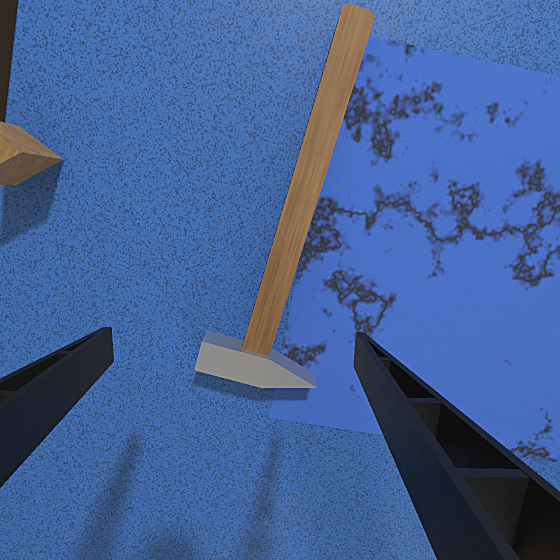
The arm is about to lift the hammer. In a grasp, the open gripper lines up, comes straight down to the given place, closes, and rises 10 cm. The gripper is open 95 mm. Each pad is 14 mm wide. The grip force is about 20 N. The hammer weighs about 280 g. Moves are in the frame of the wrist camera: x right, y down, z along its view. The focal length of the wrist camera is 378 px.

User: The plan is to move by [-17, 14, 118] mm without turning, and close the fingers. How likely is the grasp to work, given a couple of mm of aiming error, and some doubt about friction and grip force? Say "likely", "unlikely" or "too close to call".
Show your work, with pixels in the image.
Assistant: Open fingertips: [163, 336] and [297, 338]
Their height above the table: 7 mm
Way in: clear.
The fingers overlap it by 15 mm from their tips.
Width at the pads: 51 mm
Once gripped, the pads press on it about 15° from head-on.
Weight: about 280 g
Center of mass: [255, 339], 12 mm horizontally from the middle of where it's gripped
The pads can hold that.
Answer: likely
